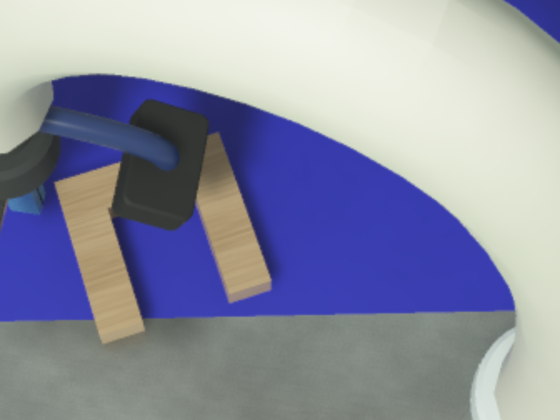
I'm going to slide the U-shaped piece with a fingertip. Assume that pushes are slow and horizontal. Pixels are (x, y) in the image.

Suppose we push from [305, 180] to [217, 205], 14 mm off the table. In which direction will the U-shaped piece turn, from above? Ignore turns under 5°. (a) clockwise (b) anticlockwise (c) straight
c
